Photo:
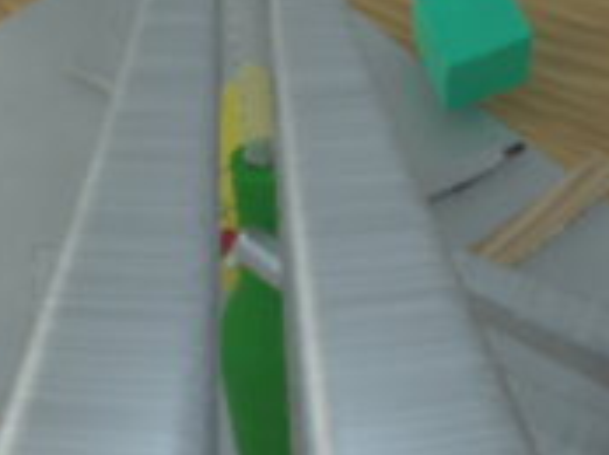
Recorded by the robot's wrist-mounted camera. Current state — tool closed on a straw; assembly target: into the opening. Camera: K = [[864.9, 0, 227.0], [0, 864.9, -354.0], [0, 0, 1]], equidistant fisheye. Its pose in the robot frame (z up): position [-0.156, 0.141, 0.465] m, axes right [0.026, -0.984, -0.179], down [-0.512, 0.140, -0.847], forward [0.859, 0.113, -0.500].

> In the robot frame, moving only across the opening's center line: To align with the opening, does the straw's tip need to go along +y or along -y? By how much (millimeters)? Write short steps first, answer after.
Move right ≈ 0.1 mm, along [0.08, -0.99, -0.11]
Move to the far side ≈ 27.7 mm, along [0.93, 0.12, -0.34]
y: 0.1 × -0.99 + 27.7 × 0.12 = 3.2 mm
So: +y, 3.2 mm
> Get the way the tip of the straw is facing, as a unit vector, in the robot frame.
[-0.35, 0.08, -0.93]
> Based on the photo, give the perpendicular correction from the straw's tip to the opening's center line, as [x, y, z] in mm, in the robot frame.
[25.8, 3.1, -9.5]
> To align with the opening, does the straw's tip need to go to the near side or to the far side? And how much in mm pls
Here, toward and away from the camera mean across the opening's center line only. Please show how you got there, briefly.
Tip at x=261, y=155, opening at x=262, y=158
Gap along the axis ≈ 27.3 mm
Pushed straight in, it lands at x=271, y=261
Its miss has a component of 103.3 px to the near side
Scale that way ≈ 3.73 px/mm
Offset = 103.3 / 3.73 = 27.7 mm
So: Far side, 27.7 mm
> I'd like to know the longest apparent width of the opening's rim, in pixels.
36 px
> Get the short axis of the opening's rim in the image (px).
24 px
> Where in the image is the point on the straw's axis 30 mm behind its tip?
x=248, y=2
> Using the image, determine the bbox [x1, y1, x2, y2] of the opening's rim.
[244, 146, 280, 170]
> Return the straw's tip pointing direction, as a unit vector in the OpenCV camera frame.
[0.08, 0.98, 0.18]
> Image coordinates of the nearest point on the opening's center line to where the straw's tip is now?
x=252, y=53
